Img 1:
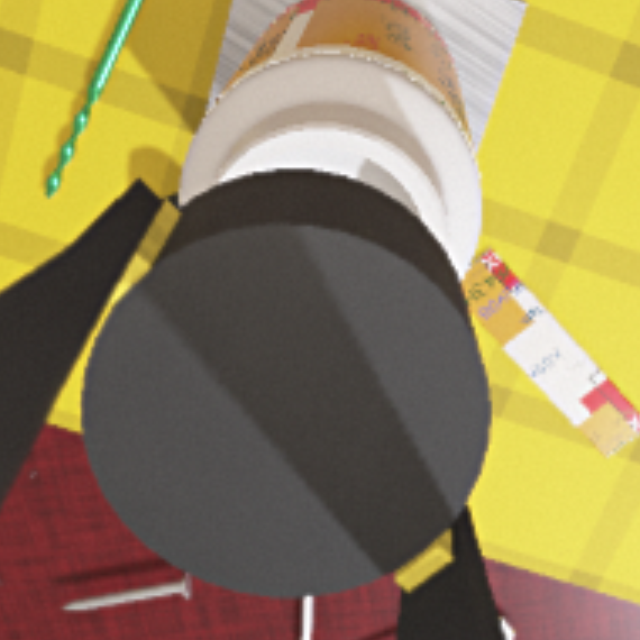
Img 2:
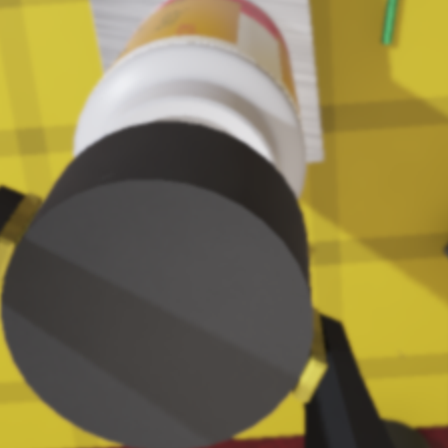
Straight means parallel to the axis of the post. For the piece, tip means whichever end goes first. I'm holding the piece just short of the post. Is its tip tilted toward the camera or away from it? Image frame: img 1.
Away from the camera.
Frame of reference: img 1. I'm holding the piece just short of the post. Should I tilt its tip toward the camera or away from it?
Toward the camera.
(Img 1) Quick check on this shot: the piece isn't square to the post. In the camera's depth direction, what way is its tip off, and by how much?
Away from the camera, 2°
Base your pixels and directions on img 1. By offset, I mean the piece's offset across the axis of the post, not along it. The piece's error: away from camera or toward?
Away from the camera.
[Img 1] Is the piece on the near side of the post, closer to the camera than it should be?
No
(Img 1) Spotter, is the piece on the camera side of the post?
No
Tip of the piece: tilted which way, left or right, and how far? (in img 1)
2° to the left
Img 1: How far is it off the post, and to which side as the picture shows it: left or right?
1.0 mm to the left
